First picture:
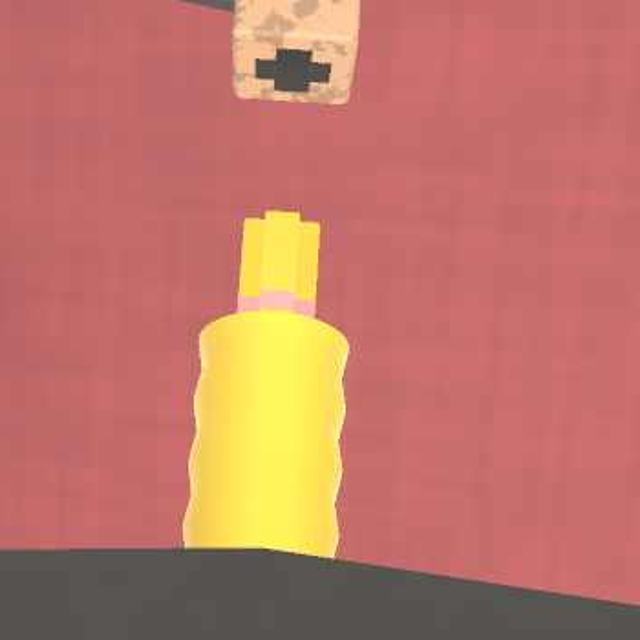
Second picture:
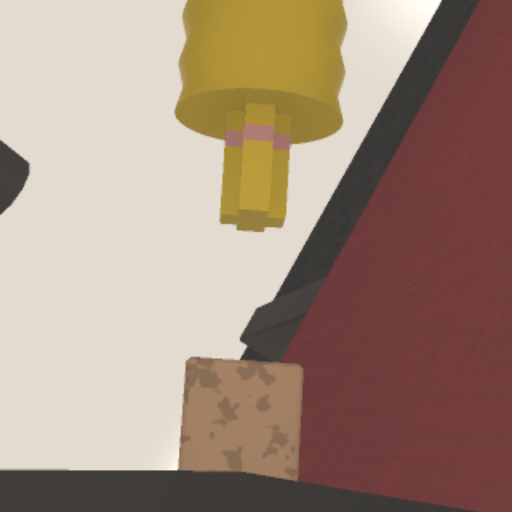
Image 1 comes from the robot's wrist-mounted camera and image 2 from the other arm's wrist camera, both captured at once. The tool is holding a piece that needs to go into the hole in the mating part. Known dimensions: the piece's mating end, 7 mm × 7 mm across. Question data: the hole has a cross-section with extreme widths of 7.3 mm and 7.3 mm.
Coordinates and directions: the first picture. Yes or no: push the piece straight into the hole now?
Yes. It's lined up and straight, so push it straight in.
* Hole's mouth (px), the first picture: [292, 71]
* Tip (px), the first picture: [281, 227]
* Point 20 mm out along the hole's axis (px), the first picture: [279, 263]
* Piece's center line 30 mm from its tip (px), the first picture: [259, 545]
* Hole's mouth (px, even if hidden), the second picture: [242, 370]
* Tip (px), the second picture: [252, 221]
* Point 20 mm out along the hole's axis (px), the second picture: [254, 189]
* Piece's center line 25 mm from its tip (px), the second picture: [265, 8]
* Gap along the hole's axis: 16.4 mm
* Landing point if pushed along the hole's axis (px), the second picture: [242, 370]
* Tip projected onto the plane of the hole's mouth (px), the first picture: [292, 71]

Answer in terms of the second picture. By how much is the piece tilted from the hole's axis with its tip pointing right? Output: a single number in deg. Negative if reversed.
0.0
